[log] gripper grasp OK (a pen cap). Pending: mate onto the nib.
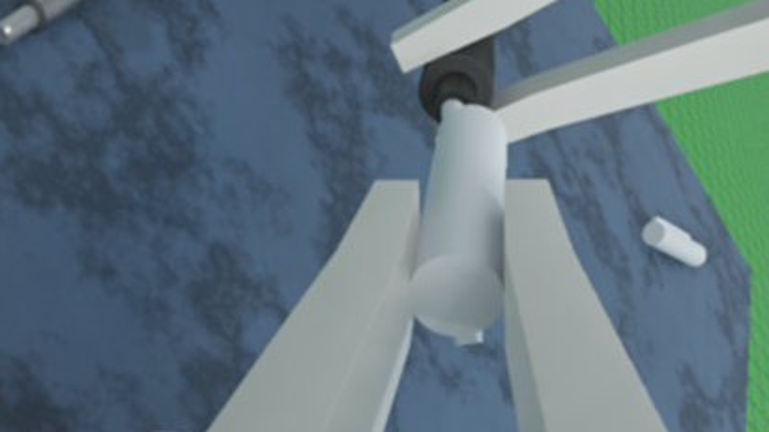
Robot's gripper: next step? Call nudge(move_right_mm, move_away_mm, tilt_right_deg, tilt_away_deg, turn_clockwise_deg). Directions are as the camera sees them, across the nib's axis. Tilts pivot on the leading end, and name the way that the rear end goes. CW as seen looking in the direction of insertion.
nudge(-4.1, -1.5, 0, -2, 0)

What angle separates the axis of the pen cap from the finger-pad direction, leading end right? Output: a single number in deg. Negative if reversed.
1
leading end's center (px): (471, 136)
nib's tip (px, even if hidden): (450, 125)
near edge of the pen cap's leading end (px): (476, 104)
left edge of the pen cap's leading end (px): (438, 132)
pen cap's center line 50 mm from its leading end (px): (457, 278)
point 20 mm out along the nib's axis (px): (444, 165)
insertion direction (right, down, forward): [0.00, -0.39, 0.92]
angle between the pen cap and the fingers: 2°
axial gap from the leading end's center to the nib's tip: 0.4 mm
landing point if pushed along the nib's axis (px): (472, 135)
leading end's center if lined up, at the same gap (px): (450, 125)
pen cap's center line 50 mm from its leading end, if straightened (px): (461, 265)
